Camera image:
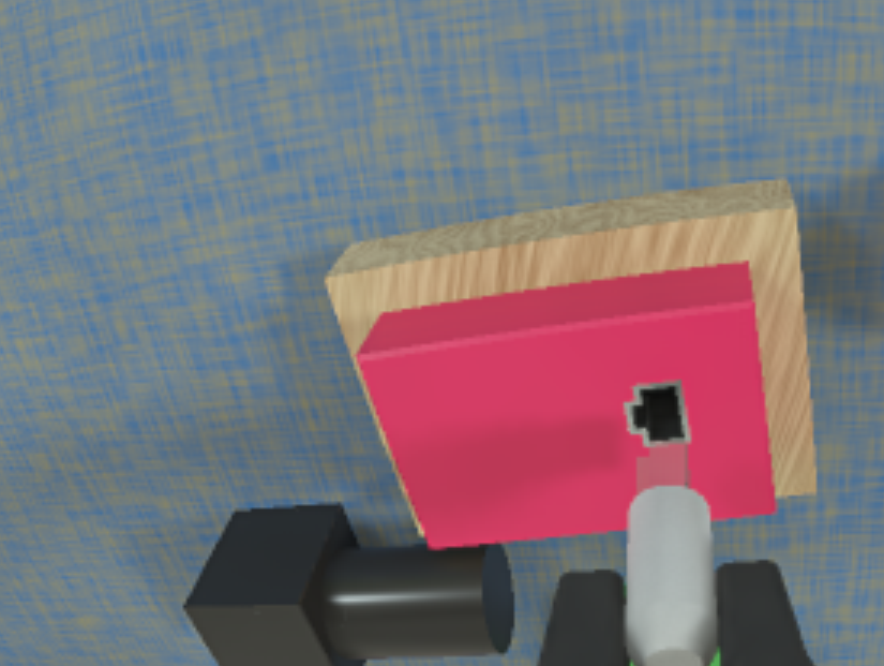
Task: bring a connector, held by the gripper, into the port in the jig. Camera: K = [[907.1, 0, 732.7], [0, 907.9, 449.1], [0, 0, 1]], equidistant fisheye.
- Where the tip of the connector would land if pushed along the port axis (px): (668, 431)
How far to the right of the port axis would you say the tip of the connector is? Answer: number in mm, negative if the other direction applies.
1.3
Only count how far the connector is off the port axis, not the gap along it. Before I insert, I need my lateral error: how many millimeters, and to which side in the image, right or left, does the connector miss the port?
1.3 mm, right
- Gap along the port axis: 11.3 mm
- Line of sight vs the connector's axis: 36.6°
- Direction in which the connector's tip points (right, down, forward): [-0.07, -0.58, 0.81]
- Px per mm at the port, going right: 5.4
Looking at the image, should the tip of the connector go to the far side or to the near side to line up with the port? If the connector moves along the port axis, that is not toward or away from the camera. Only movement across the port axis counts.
Near side
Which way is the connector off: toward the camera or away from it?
Away from the camera, 3.7 mm.
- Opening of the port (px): (662, 414)
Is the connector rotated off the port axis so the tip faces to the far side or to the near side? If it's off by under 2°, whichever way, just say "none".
none
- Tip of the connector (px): (667, 467)
